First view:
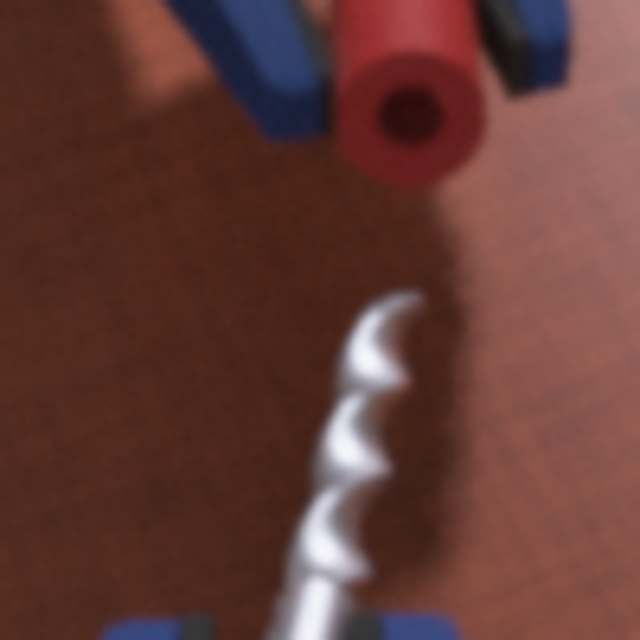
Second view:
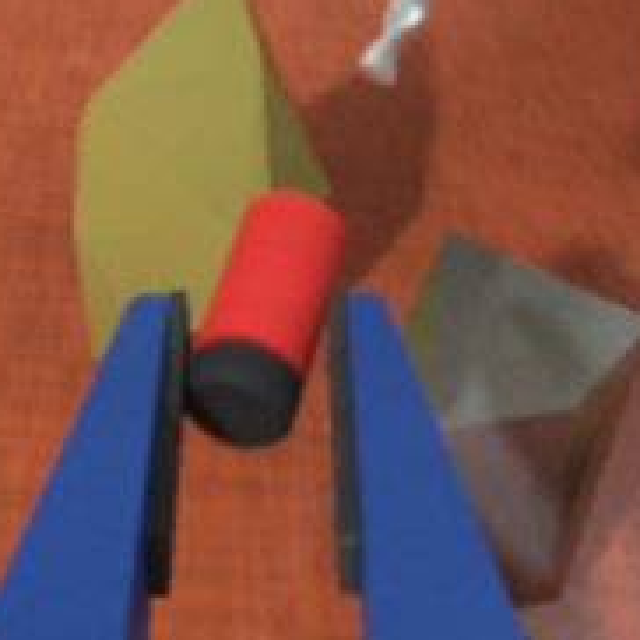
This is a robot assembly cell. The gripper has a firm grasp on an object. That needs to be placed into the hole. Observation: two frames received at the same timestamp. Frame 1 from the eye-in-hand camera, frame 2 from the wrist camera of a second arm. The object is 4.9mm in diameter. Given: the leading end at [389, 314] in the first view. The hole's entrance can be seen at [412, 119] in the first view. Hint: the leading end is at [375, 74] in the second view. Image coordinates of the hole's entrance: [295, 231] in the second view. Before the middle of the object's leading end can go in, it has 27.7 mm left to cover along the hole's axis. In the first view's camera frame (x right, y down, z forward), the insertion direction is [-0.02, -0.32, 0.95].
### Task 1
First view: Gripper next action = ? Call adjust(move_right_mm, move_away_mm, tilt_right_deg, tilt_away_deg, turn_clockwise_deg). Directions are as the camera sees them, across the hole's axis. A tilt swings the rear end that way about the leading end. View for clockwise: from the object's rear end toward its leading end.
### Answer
adjust(2.8, -1.7, 8, 3, 0)
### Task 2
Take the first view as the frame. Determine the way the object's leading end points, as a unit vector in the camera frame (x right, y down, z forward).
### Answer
[0.11, -0.28, 0.95]
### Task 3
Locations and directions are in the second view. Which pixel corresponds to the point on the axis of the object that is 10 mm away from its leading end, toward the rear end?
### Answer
[403, 19]
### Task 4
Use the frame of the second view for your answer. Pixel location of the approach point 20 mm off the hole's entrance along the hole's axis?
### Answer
[338, 103]
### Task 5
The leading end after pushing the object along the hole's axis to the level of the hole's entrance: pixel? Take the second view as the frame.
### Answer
[320, 247]
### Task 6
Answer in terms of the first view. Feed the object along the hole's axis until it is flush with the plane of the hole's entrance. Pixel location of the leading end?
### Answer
[377, 141]
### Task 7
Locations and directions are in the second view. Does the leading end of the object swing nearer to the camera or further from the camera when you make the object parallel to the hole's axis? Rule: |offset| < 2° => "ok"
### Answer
nearer
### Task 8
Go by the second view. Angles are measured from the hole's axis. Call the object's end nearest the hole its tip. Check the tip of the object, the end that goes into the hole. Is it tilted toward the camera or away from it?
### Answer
Away from it
